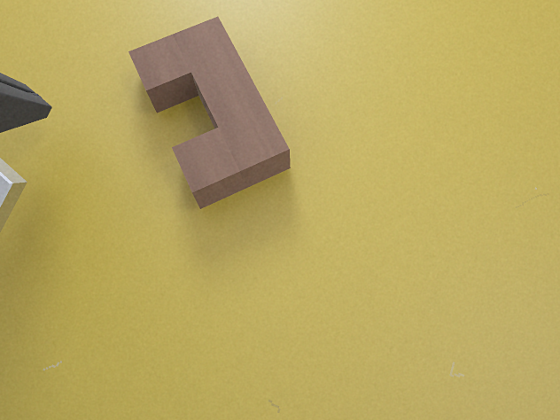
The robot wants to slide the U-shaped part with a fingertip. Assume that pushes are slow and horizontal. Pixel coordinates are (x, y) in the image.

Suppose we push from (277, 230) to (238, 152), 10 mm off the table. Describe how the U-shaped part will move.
It slides along with almost no turn.
